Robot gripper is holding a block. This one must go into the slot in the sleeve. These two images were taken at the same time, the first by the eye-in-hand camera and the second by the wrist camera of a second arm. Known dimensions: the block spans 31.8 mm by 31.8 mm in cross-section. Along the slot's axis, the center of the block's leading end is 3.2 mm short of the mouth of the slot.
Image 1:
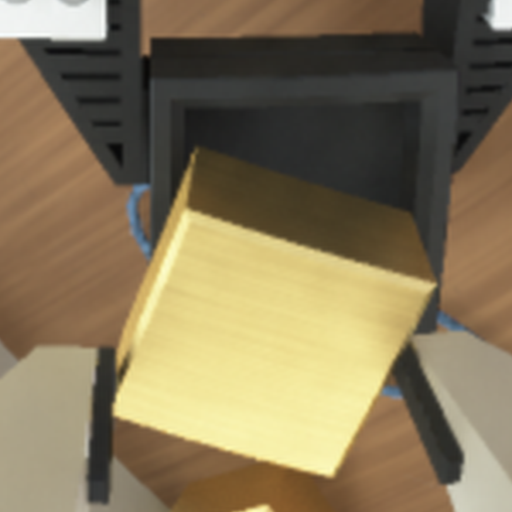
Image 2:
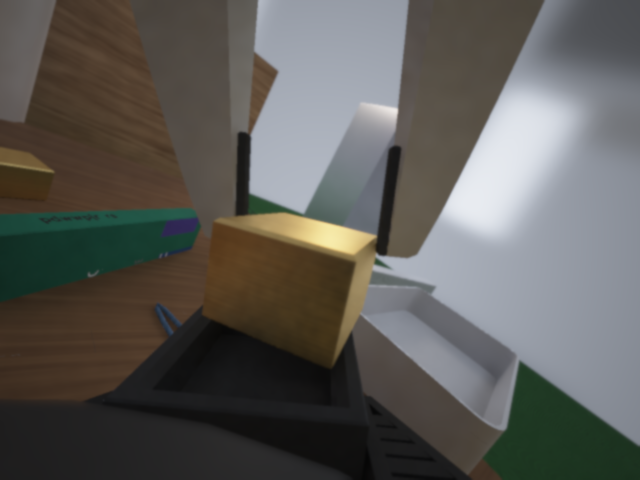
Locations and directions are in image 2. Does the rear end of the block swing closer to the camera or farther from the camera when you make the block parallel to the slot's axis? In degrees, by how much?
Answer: Farther, 1°
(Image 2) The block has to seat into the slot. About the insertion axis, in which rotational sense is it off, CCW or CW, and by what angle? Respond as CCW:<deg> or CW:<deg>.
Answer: CW:19
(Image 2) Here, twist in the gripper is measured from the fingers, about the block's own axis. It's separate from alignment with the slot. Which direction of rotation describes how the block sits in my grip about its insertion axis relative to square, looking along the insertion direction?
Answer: Clockwise
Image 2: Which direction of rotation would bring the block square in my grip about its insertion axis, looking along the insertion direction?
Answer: Counterclockwise
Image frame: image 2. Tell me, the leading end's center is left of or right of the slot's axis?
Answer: Right
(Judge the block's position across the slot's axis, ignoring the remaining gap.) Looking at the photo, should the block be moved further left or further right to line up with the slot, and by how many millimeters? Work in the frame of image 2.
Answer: Further left, 6.6 mm
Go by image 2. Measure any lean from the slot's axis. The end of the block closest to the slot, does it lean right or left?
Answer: It leans left.
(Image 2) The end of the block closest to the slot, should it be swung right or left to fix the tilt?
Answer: It should be swung right.
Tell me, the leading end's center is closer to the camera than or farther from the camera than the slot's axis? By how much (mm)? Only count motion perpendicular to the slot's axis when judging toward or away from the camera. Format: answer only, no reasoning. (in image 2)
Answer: Farther, 6.0 mm
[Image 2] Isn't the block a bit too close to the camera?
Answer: No
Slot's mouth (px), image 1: [303, 220]
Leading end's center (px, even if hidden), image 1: [264, 272]
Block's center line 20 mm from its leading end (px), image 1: [264, 343]
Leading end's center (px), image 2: [292, 314]
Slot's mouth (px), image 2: [265, 337]
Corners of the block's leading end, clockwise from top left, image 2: [207, 318], [272, 282], [358, 312], [327, 368]
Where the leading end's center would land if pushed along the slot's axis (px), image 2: [291, 325]
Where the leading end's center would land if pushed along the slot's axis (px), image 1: [262, 263]
